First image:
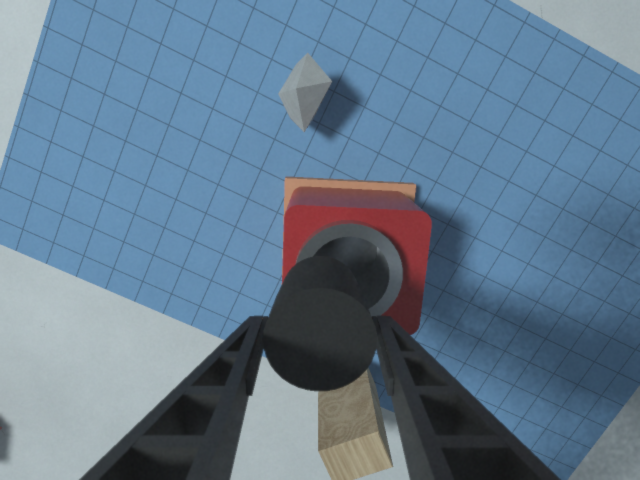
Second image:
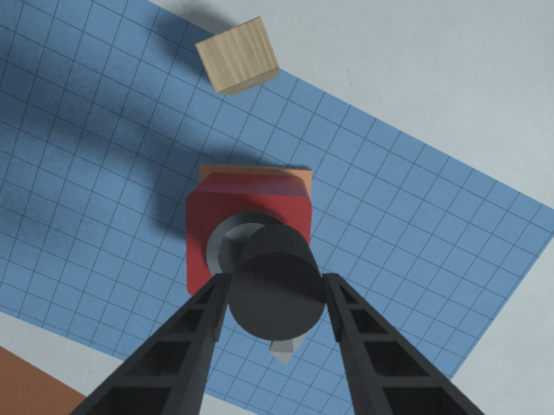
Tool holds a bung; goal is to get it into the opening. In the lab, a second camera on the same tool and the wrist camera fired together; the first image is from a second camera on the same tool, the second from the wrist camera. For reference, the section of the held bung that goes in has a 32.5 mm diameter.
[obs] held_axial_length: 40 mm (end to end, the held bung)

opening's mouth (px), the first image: [348, 276]
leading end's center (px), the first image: [320, 292]
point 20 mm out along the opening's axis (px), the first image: [352, 295]
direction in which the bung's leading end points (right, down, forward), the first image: [0.00, -0.26, 0.97]
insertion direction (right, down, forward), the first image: [0.00, -0.26, 0.97]
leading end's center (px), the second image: [276, 254]
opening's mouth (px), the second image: [252, 256]
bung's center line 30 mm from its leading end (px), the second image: [276, 285]
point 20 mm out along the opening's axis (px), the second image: [249, 274]
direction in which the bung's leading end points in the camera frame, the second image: [0.00, -0.26, 0.97]
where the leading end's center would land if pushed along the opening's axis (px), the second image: [277, 248]
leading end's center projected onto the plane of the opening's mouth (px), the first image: [319, 285]
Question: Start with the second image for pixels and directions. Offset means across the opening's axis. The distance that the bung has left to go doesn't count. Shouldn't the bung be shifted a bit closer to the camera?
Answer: No
